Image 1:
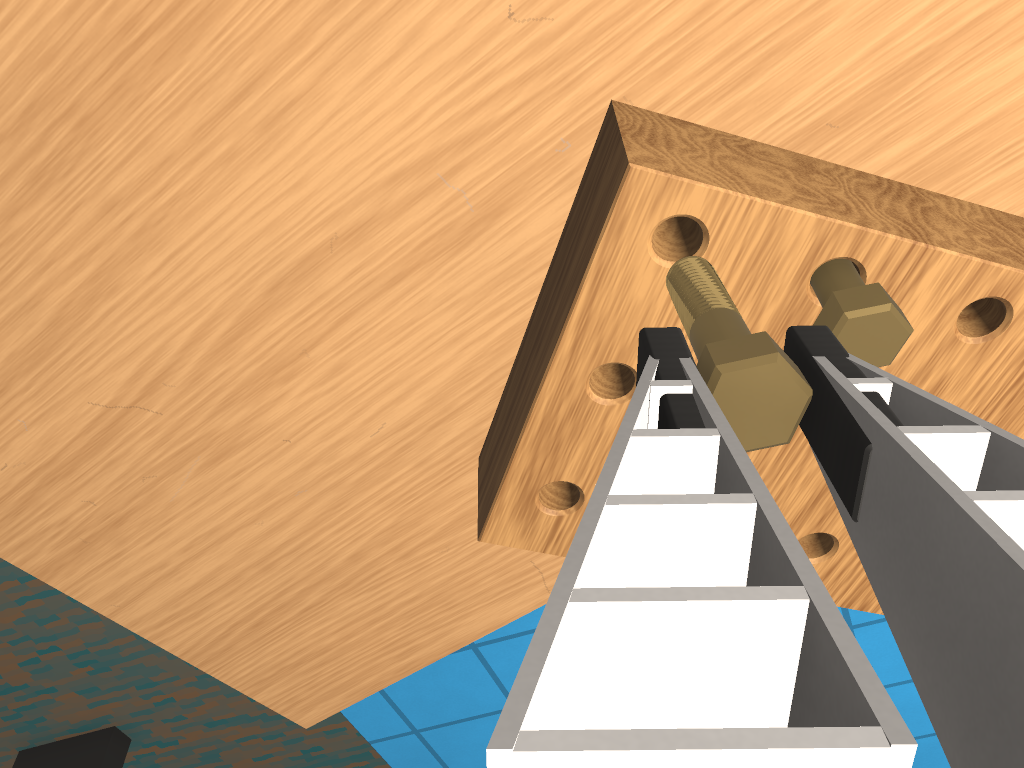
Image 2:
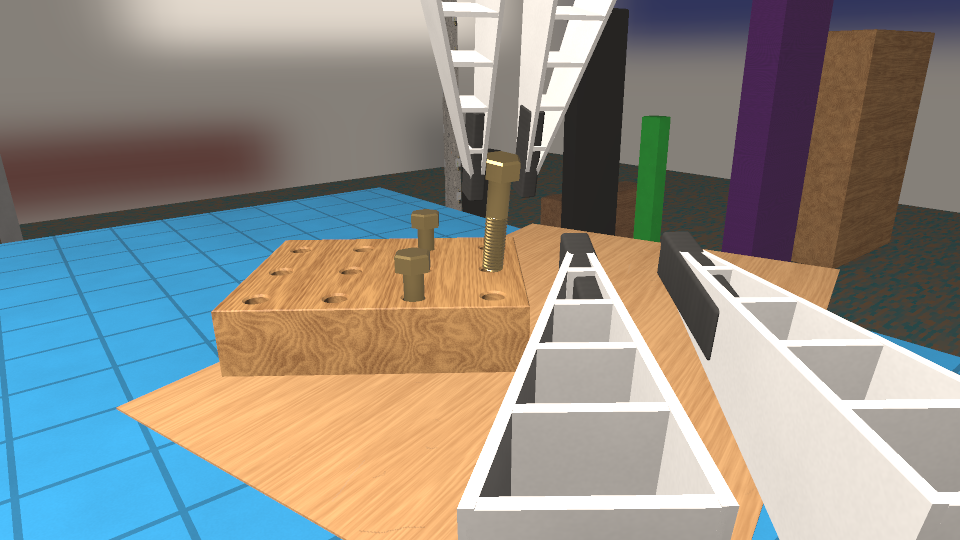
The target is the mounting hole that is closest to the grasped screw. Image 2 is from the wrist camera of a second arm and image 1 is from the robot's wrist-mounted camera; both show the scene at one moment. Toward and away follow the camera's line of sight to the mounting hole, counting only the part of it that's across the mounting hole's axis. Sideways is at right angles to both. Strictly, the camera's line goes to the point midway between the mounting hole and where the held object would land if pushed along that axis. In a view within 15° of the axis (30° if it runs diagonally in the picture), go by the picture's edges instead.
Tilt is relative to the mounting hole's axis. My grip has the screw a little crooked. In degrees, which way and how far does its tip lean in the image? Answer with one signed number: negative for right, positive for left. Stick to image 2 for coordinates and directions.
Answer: 4°
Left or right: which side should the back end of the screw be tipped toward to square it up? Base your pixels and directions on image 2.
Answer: Left
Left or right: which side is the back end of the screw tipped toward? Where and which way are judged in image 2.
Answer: Right
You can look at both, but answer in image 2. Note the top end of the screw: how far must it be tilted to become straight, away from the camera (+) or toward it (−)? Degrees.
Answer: 10°
